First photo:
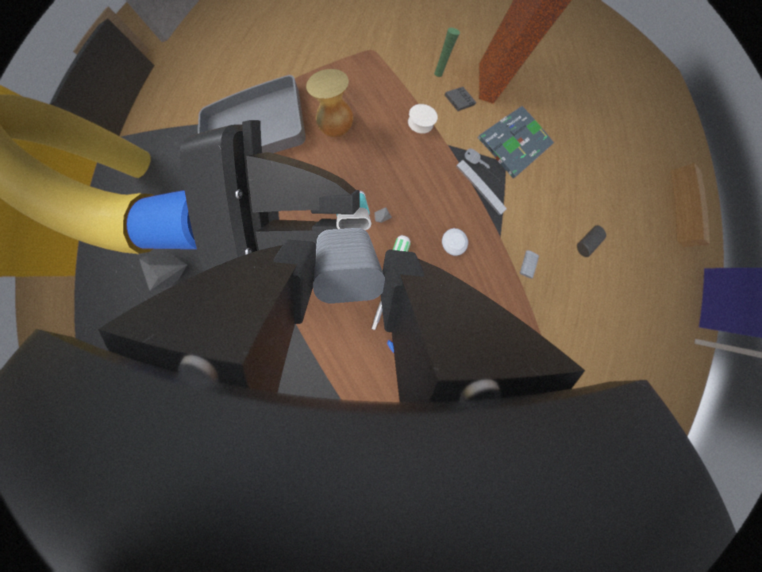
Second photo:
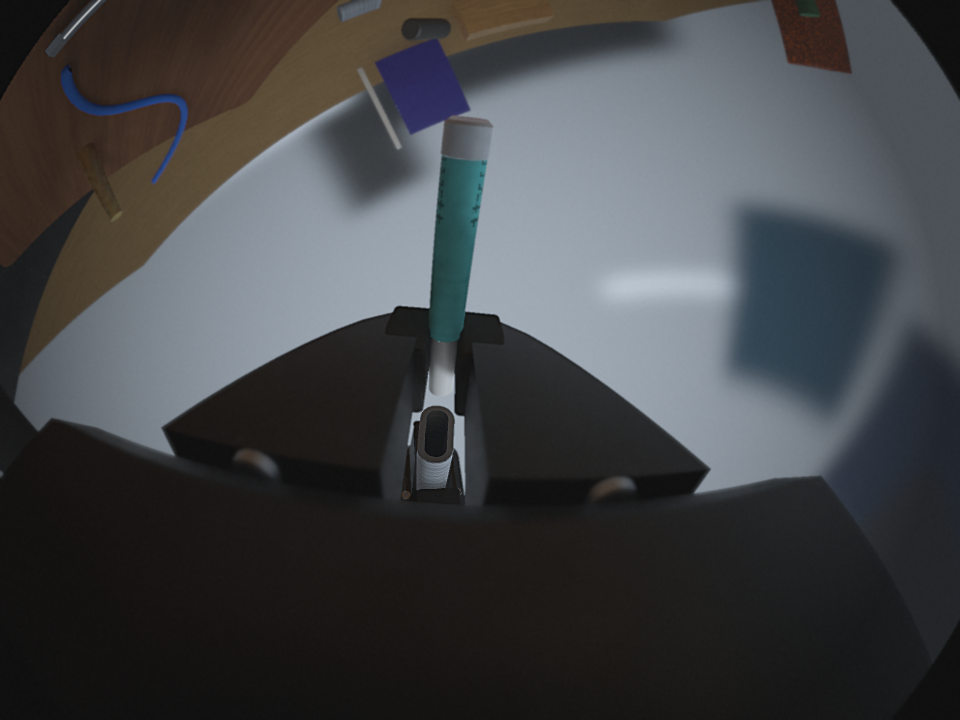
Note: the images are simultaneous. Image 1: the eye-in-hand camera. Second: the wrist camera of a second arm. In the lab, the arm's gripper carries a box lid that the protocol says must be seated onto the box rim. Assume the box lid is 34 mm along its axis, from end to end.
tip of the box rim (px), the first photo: (353, 224)
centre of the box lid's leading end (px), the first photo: (343, 241)
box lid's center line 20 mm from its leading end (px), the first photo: (346, 264)
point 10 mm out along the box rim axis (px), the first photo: (354, 230)
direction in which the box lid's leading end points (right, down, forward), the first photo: [-0.18, -0.53, 0.83]
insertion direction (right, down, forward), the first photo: [-0.11, -0.51, 0.85]
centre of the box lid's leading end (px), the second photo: (436, 432)
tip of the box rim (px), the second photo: (441, 373)
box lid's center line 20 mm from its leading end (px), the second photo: (433, 459)
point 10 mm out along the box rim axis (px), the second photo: (439, 396)
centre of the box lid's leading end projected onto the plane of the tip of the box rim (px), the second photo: (439, 385)
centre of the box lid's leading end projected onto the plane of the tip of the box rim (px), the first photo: (344, 224)
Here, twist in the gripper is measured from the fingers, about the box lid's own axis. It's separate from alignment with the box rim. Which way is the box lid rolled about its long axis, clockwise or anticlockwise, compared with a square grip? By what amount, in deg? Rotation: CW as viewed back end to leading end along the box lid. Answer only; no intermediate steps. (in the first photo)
8 degrees anticlockwise
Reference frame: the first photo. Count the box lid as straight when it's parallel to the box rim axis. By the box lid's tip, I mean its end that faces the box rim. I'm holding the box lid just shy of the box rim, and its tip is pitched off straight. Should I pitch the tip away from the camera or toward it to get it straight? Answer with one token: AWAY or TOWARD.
AWAY
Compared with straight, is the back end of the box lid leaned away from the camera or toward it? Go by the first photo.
Away from the camera
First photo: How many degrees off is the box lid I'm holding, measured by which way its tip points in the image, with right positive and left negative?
-4°
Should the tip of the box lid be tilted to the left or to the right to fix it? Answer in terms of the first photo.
The tip should be tilted to the right.
